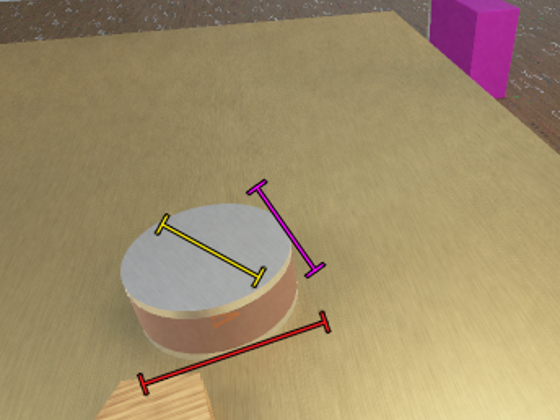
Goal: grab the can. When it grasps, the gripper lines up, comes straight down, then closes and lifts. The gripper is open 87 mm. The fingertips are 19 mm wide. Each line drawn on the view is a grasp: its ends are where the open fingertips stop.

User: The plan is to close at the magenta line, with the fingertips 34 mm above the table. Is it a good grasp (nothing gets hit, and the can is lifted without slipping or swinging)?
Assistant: No
